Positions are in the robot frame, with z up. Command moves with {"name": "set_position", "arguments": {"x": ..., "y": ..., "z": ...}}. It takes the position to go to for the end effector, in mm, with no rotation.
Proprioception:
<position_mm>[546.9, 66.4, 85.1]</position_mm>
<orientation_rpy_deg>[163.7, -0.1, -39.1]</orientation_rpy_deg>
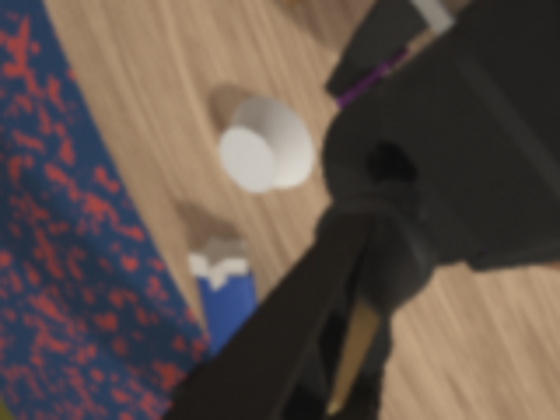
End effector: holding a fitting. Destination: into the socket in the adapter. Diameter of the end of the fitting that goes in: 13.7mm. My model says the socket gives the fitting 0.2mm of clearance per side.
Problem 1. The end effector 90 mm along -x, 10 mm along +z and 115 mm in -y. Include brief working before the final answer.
Now at [546.9, 66.4, 85.1]
Move by [-90.0, -115.0, 10.0]
x: 546.9 - 90.0 = 456.9
y: 66.4 - 115.0 = -48.6
z: 85.1 + 10.0 = 95.1
Answer: {"name": "set_position", "arguments": {"x": 456.9, "y": -48.6, "z": 95.1}}

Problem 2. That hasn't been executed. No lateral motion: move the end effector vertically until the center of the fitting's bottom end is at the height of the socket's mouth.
{"name": "set_position", "arguments": {"x": 546.9, "y": 66.4, "z": 77.8}}
